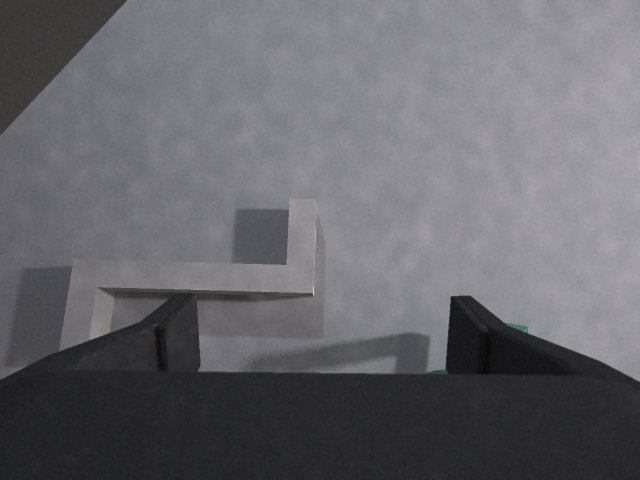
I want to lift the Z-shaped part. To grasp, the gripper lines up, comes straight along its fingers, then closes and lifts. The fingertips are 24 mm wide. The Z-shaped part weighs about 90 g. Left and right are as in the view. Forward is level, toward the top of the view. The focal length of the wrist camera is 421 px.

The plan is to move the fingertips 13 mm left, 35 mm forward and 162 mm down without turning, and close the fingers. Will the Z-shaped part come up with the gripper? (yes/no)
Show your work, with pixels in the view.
Open fingertips: [250, 282] and [359, 283]
Their height above the table: -9 mm
Way in: a finger hits the Z-shaped part at [240, 290].
Answer: no
